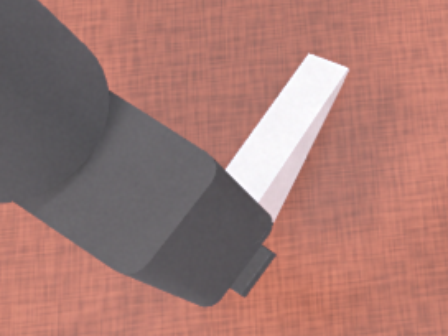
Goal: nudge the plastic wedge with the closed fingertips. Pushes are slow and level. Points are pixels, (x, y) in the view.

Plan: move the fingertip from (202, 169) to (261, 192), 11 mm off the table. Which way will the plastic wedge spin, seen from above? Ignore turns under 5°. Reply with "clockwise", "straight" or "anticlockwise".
anticlockwise
